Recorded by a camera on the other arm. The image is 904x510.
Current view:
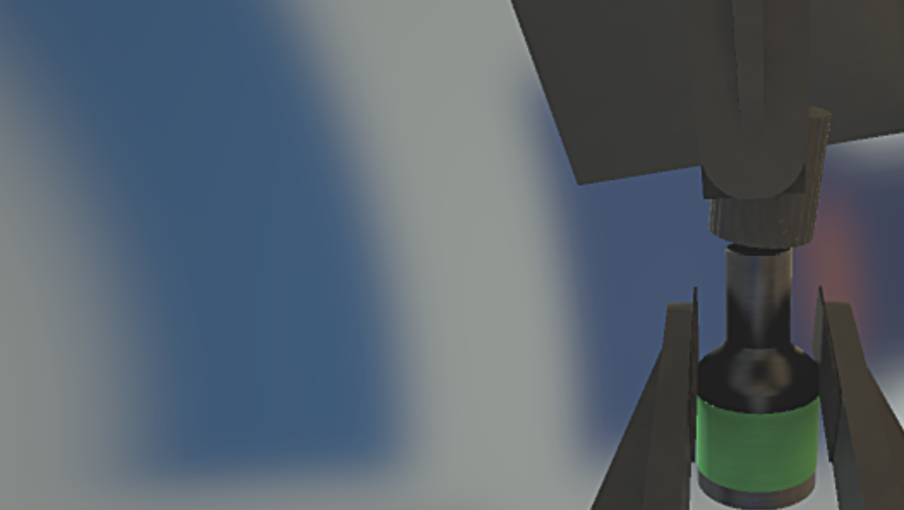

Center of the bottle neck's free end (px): (758, 247)
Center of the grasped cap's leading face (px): (760, 231)
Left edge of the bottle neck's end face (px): (725, 247)
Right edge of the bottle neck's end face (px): (792, 247)
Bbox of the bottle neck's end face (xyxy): [725, 240, 792, 254]
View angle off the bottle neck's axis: 78 deg
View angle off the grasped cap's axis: 73 deg
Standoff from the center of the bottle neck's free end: 4.4 mm
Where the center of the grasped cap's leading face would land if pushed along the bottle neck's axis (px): (760, 257)

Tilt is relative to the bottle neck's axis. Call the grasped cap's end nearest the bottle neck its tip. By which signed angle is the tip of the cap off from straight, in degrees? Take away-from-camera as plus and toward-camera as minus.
+6°

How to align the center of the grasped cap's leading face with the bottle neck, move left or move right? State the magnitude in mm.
0.3 mm left

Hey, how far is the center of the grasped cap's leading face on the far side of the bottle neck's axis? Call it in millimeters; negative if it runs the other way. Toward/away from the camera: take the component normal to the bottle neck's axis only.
-7.8

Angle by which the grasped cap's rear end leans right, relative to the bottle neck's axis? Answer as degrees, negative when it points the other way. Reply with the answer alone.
6

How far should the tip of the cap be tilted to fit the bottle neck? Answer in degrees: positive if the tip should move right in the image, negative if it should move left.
+6°
